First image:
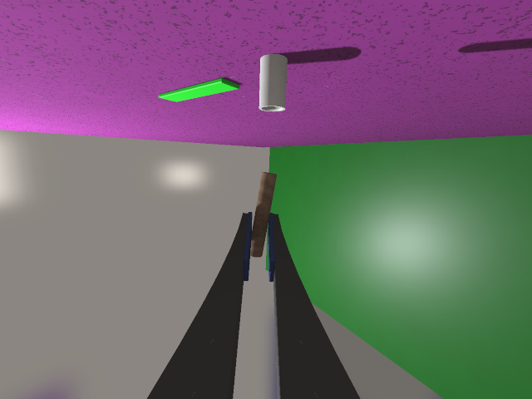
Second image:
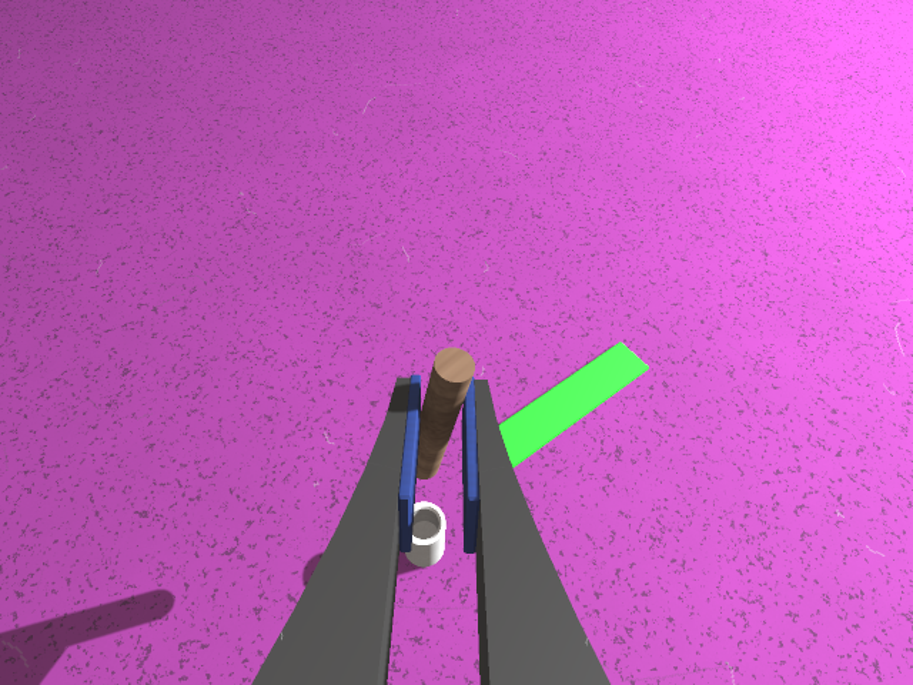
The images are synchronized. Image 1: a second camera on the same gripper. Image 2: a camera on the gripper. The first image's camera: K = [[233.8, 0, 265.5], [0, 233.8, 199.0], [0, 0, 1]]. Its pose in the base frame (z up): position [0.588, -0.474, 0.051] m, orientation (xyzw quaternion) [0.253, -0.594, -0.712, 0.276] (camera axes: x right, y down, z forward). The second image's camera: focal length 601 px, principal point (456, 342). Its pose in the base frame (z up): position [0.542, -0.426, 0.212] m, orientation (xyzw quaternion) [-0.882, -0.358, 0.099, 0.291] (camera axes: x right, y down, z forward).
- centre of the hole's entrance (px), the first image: (272, 108)
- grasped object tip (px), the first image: (269, 173)
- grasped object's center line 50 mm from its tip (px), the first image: (255, 254)
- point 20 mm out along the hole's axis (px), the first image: (270, 147)
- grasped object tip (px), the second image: (423, 464)
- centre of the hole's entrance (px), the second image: (423, 523)
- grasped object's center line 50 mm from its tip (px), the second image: (454, 364)
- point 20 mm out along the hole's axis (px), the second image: (422, 499)
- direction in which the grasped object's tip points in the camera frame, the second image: [-0.17, 0.58, 0.80]
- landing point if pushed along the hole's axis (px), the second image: (424, 509)
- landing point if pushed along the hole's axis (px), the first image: (271, 110)
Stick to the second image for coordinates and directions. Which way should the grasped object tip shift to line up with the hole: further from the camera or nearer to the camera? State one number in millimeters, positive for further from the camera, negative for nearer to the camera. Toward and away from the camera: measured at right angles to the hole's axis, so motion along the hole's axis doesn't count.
-4.4
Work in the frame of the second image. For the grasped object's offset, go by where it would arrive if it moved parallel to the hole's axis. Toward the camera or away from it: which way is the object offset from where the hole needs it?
Away
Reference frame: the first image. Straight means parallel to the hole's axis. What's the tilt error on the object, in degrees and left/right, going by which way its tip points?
8.1° right
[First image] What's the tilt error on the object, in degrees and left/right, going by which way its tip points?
8.1° right
